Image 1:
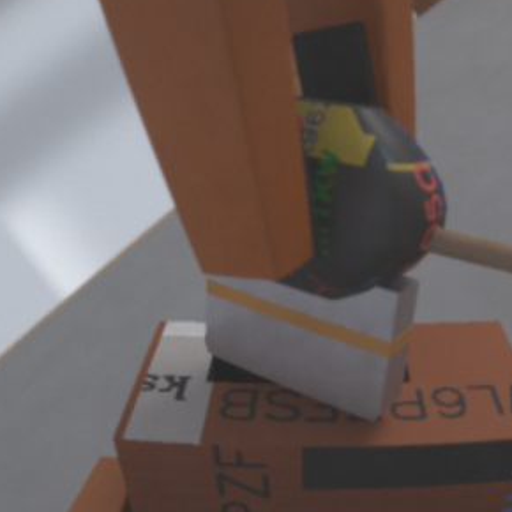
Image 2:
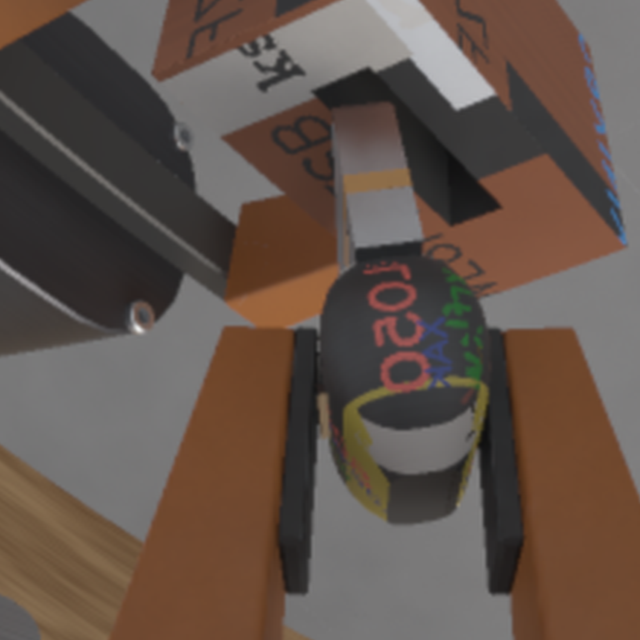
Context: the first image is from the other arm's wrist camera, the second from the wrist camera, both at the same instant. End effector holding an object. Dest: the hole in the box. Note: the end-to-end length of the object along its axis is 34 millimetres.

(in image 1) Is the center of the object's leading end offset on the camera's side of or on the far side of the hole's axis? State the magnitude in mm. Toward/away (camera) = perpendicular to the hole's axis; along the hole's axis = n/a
Camera's side, 5 mm

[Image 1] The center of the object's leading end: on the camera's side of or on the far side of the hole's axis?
Camera's side

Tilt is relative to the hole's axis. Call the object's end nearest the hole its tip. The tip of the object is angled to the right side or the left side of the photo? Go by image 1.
It is angled to the left side.

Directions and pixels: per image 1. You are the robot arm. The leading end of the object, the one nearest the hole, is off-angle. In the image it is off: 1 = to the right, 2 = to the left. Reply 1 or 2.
2

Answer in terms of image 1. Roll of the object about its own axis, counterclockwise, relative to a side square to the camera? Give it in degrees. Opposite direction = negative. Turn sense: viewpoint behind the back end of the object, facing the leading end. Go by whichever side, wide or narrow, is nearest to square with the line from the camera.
-32

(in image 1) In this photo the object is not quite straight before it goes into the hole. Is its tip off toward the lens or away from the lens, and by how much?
Toward the lens, 8°

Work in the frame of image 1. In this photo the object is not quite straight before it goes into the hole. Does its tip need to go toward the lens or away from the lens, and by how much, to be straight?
Away from the lens, 8°

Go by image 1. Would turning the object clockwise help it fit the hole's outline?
No.

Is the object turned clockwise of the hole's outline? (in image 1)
Yes.
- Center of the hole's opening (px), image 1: [308, 368]
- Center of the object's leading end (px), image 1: [296, 378]
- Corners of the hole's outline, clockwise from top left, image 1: [212, 353], [405, 353], [411, 382], [205, 381]
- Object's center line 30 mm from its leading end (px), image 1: [320, 137]
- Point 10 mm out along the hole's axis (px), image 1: [307, 304]
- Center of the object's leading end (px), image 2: [361, 183]
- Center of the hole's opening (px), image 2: [413, 154]
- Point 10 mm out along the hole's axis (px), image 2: [415, 235]
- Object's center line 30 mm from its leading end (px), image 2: [415, 457]
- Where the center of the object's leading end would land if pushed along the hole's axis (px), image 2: [362, 164]
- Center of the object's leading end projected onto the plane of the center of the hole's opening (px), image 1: [297, 393]

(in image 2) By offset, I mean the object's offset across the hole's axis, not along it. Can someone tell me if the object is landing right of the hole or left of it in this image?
It's landing left of it.

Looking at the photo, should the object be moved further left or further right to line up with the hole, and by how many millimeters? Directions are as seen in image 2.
Further right, 5 mm
